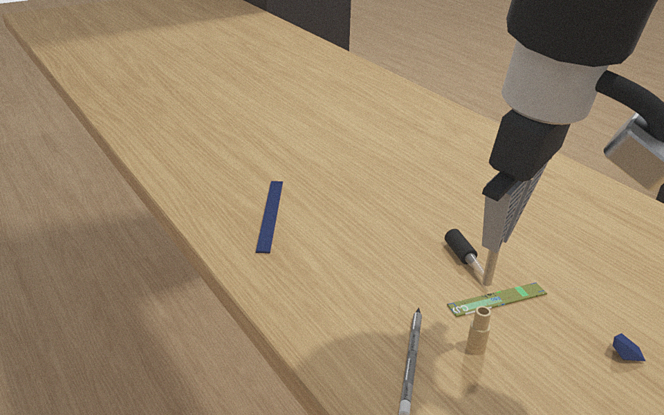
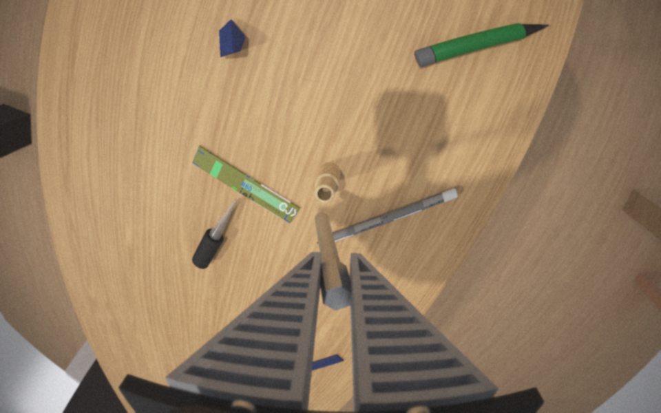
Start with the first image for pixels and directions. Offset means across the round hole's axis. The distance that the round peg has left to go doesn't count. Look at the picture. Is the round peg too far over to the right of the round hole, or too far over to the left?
left
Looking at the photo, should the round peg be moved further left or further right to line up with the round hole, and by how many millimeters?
Further right, 2 mm
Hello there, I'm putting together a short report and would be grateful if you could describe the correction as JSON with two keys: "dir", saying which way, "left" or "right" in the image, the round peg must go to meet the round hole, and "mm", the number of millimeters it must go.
{"dir": "right", "mm": 2}
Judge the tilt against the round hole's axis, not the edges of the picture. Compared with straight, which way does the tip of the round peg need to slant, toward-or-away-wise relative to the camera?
Toward the camera
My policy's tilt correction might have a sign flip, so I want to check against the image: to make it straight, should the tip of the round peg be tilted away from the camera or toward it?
The tip should be tilted toward the camera.
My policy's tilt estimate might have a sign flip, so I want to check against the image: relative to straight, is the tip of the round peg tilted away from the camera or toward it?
The tip is tilted away from the camera.
